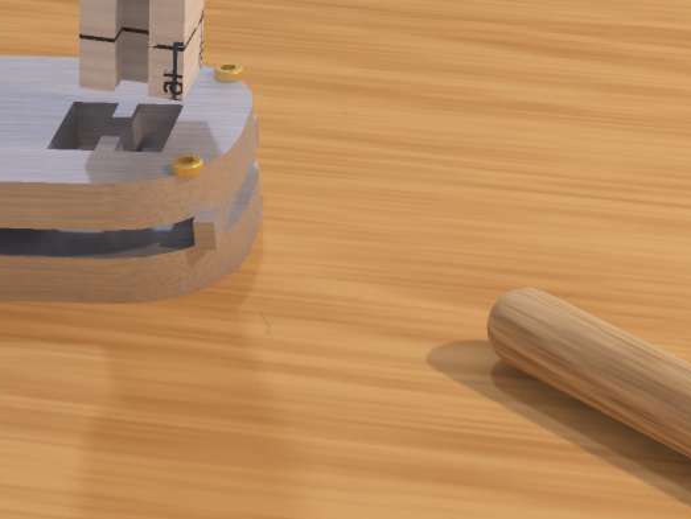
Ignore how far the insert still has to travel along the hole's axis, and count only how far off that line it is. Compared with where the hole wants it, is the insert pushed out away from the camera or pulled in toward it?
Pulled in
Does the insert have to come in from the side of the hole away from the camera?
No
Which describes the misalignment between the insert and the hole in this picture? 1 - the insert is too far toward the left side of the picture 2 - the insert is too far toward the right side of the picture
2
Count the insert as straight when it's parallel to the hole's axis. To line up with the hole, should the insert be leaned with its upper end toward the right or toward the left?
Its upper end should be leaned toward the left.
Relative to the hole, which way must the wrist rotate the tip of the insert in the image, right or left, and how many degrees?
Right, 7 degrees
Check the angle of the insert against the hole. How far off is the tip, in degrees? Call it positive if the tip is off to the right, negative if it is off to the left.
-7°
